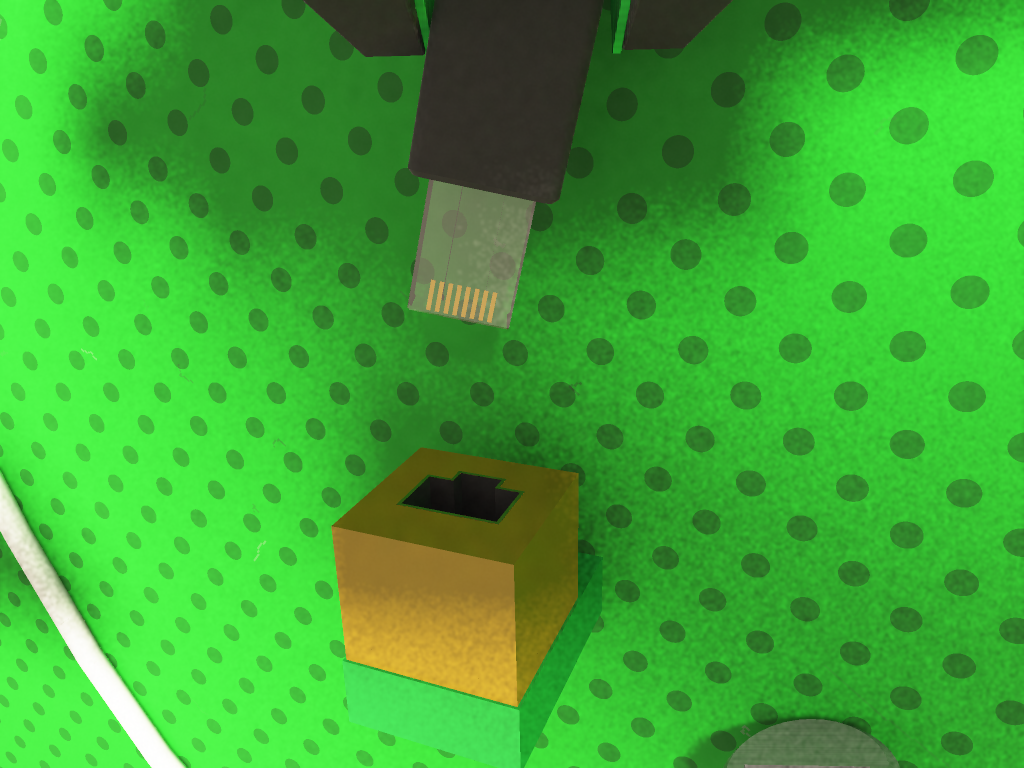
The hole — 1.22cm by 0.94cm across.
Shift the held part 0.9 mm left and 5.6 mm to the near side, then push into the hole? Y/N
No. Swing the held part's rear end 13° left, pivoting on its tip. Turn it 21° clockwise, as seen from its rear end. Then make that move, and push it straight in.
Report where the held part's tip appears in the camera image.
(459, 312)
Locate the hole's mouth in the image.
(461, 498)
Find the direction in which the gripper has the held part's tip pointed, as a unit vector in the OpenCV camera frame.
[-0.20, 0.92, 0.34]
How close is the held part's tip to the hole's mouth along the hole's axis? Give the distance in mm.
21.3 mm
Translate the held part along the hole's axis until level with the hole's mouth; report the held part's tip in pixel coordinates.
(467, 475)
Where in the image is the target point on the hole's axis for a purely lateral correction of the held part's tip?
(452, 327)
